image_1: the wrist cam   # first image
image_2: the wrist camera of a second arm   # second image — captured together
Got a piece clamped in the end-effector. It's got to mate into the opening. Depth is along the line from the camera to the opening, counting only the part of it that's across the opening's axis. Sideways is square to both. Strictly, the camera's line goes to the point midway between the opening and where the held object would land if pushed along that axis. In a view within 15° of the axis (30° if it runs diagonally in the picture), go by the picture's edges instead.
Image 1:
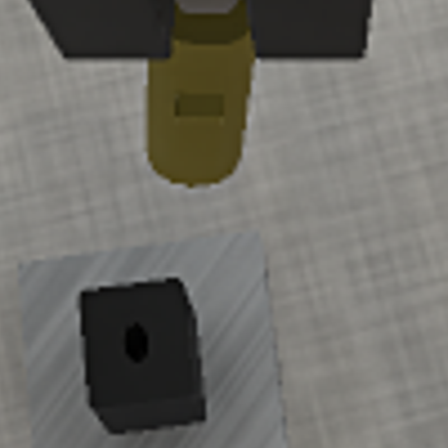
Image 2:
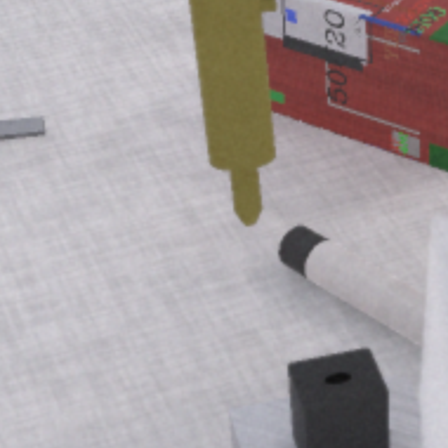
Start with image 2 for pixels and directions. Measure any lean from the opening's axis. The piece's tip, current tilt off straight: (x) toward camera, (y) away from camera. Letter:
x

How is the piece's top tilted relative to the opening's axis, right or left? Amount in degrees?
left, 1.6°

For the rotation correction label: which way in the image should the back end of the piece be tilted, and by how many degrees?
Right, 1.6°

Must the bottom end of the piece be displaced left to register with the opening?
no

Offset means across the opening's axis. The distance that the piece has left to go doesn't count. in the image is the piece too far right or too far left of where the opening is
too far left

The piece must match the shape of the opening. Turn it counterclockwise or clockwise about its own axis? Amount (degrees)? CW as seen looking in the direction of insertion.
counterclockwise, 7.9°

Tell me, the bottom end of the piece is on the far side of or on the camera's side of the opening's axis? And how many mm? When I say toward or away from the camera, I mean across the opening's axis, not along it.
far side, 8.1 mm

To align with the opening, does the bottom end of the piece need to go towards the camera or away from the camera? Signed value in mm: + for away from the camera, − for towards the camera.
-8.1
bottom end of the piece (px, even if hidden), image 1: (191, 175)
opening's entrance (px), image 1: (136, 342)
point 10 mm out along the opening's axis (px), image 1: (125, 322)
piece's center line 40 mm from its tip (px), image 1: (202, 34)
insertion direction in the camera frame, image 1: [0.00, 0.33, 0.95]
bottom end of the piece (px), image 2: (249, 224)
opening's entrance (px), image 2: (337, 378)
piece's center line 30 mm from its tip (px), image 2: (230, 53)
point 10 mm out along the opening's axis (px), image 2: (335, 332)
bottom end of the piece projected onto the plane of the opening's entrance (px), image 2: (260, 352)
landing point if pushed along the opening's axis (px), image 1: (213, 244)
